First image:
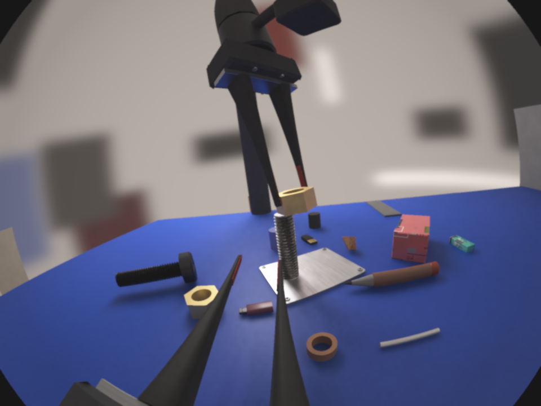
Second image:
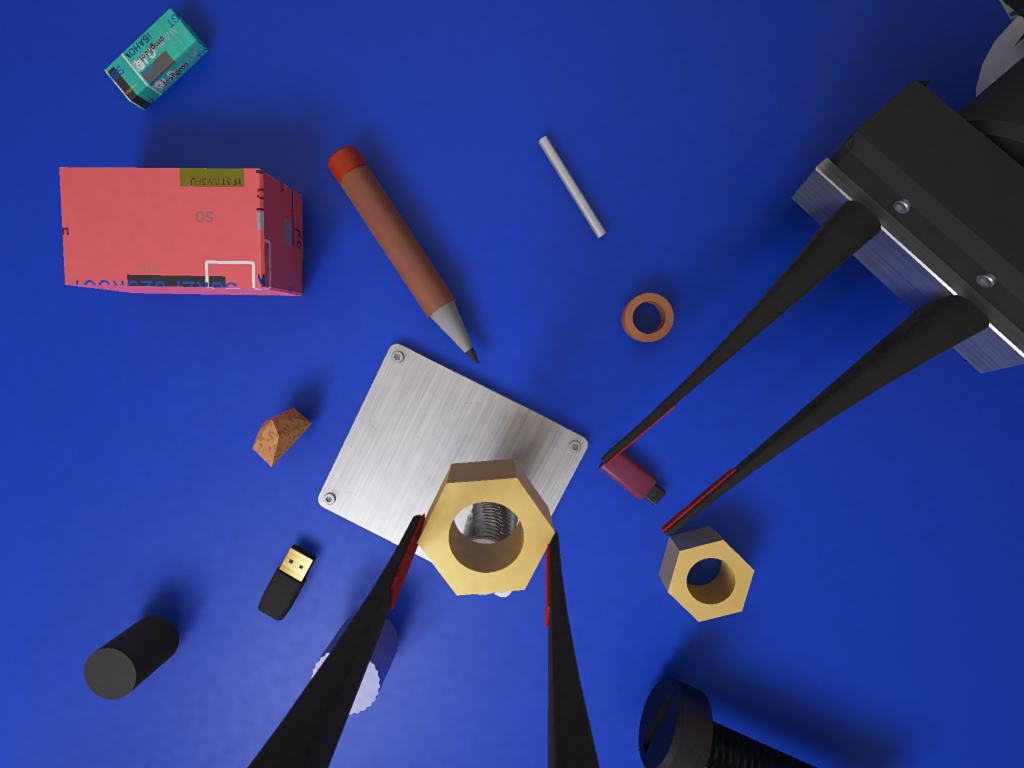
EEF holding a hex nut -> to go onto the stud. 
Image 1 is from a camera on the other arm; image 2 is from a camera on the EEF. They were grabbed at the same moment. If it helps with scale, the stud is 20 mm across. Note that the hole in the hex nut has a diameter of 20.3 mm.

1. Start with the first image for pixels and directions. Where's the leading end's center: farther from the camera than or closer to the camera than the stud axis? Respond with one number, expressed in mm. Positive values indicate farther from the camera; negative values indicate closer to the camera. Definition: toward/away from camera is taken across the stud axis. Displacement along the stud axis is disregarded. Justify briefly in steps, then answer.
The first image: leading end at (297, 209), stud at (283, 213)
The second image: leading end at (487, 512), stud at (481, 566)
Let g be the gap along the axis, d the offset away from the first image's camera, and s the offset to the right in the first image
s ≈ 13.5 mm
In the first image it looks 2.2 mm out along the axis: 0.97 g + 0.23 d - 0.01 s = 2.2
In the second image it looks -15.4 mm out along the axis: 0.42 g + 0.73 d - 0.54 s = -15.4
Solving: g = 5.8 mm, d = -14.5 mm
Final answer: -14.5
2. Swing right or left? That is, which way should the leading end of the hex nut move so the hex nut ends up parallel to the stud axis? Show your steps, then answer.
Leading end at (297, 209)
10 mm back along its center line: (294, 198)
If it were straight, that would be at (296, 198)
The difference has a component of 1.3 px left
At about 1.12 px/mm, that's 1.3 / 1.12 = 1.2 mm
Its tail end leans asin(1.2 / 10) = 7° that way, so its leading end points right
Final answer: Left
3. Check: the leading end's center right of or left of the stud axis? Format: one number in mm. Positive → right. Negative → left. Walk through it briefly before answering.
Leading end at (297, 209), stud at (283, 213)
Gap along the axis ≈ 5.8 mm
Pushed straight on, it lands at (297, 215)
Its miss has a component of 14.3 px right
Scale that way ≈ 1.06 px/mm
Offset = 14.3 / 1.06 = 13.5 mm
Final answer: 13.5
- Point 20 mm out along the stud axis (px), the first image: (280, 193)
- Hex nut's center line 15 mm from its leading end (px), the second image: (486, 534)
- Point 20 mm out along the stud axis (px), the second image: (474, 598)
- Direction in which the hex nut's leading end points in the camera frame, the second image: [-0.03, -0.16, 0.99]
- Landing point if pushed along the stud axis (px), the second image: (488, 505)
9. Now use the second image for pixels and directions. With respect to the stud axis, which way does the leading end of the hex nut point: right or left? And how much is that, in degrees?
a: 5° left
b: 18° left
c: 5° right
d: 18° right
a
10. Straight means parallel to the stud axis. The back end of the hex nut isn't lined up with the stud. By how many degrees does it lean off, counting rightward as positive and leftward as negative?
+5°
